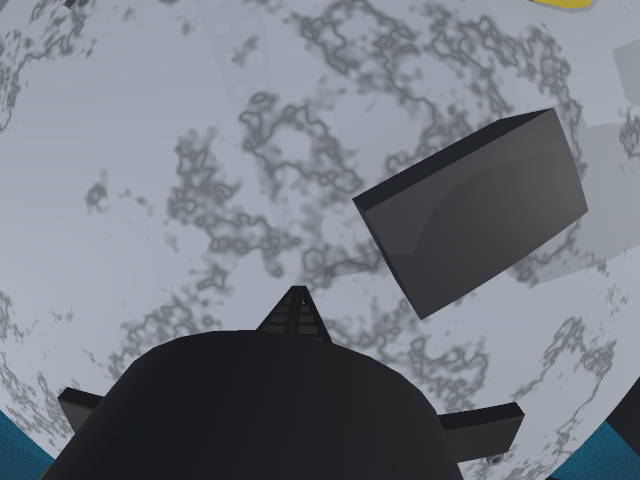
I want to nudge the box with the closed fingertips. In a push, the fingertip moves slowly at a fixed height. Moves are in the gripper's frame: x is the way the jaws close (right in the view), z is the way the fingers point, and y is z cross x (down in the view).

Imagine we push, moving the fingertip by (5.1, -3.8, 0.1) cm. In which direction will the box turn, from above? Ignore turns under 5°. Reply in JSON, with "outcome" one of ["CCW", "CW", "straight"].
{"outcome": "CW"}

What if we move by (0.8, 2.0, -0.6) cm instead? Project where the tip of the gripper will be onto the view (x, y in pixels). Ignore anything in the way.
(316, 335)

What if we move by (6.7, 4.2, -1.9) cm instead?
(440, 383)
